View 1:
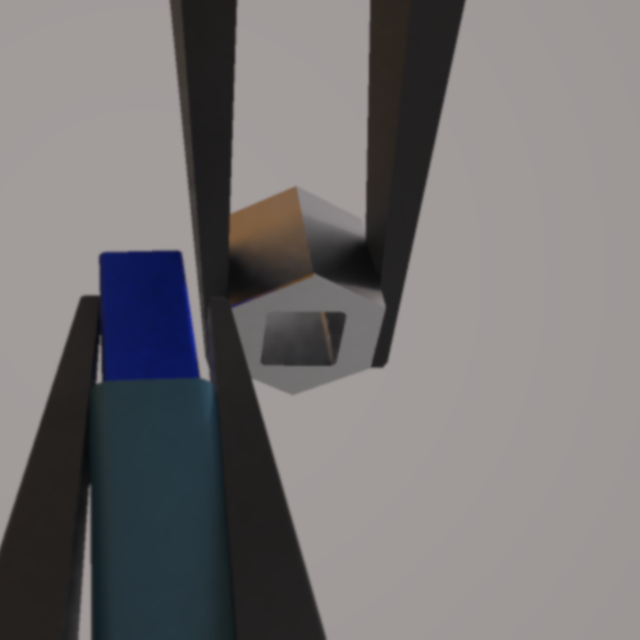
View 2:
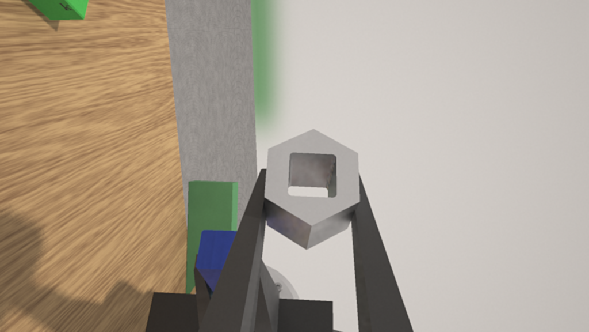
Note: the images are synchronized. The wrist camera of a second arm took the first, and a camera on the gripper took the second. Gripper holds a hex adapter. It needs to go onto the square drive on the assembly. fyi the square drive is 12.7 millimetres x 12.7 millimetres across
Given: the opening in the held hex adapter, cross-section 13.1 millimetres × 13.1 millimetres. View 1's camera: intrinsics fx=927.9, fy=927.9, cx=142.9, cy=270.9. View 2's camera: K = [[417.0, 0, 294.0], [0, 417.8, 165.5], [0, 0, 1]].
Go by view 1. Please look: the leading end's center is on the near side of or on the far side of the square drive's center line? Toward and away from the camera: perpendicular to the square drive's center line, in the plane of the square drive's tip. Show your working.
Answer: View 1: leading end at (302, 339), square drive at (140, 284)
View 2: leading end at (307, 205), square drive at (218, 249)
Let g be the gap along the axis, d the offset away from view 1's camera, and s the offset to the right in view 1
s ≈ 23.9 mm
In view 1 it looks -11.5 mm out along the axis: 0.61 g - 0.78 d + 0.11 s = -11.5
In view 2 it looks -0.6 mm out along the axis: 0.4 g + 0.67 d - 0.63 s = -0.6
Solving: g = 2.5 mm, d = 20.1 mm
=> Far side

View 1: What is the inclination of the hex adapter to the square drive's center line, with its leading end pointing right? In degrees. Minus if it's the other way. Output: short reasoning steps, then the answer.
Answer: Leading end at (302, 339)
20 mm back along its center line: (289, 260)
If it were straight, that would be at (282, 268)
The difference has a component of 7.9 px right
At about 5.47 px/mm, that's 7.9 / 5.47 = 1.4 mm
Its tail end leans asin(1.4 / 20) = 4° that way, so its leading end points left
=> -4

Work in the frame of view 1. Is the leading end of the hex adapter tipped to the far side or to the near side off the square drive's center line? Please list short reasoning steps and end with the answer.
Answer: Leading end at (302, 339)
20 mm back along its center line: (289, 260)
If it were straight, that would be at (282, 268)
The difference has a component of 6.3 px to the near side
At about 4.27 px/mm, that's 6.3 / 4.27 = 1.5 mm
Its tail end leans asin(1.5 / 20) = 4° that way, so its leading end points to the far side
=> Far side

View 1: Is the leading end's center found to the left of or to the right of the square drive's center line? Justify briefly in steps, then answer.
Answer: Leading end at (302, 339), square drive at (140, 284)
Gap along the axis ≈ 2.5 mm
Pushed straight on, it lands at (305, 349)
Its miss has a component of 149.3 px right
Scale that way ≈ 6.26 px/mm
Offset = 149.3 / 6.26 = 23.8 mm
=> Right
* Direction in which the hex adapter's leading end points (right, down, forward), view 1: [0.00, 0.67, -0.74]
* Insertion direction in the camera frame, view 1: [0.05, 0.60, -0.80]
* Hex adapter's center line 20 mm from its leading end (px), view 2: (311, 179)
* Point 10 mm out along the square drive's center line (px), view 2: (212, 237)
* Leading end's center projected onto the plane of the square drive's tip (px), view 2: (307, 209)

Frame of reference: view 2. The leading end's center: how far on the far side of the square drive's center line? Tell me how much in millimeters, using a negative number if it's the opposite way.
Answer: 7.1

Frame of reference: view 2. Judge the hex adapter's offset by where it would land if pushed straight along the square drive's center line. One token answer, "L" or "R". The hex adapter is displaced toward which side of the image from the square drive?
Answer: R

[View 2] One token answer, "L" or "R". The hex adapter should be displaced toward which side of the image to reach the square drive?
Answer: L
